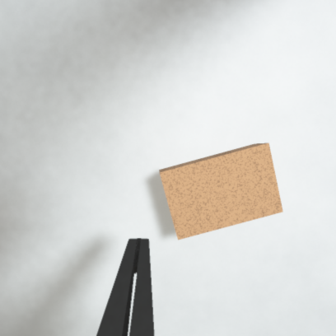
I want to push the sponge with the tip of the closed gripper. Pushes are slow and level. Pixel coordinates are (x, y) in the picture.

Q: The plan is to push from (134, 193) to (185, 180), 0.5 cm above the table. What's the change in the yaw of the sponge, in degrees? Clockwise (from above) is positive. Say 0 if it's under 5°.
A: 8
